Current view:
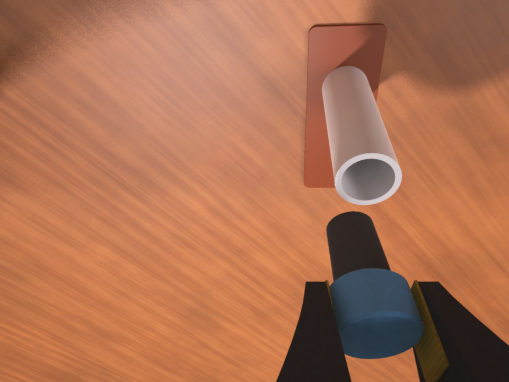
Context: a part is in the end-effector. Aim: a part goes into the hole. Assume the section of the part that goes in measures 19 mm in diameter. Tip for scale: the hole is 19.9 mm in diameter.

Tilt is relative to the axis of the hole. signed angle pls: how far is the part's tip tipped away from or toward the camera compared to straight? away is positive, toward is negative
-3°
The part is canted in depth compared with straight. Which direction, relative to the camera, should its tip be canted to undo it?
Away from the camera
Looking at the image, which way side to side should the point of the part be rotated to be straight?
Right
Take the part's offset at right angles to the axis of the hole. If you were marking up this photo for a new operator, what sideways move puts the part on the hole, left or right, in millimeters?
Right, 10.0 mm
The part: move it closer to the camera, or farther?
Closer
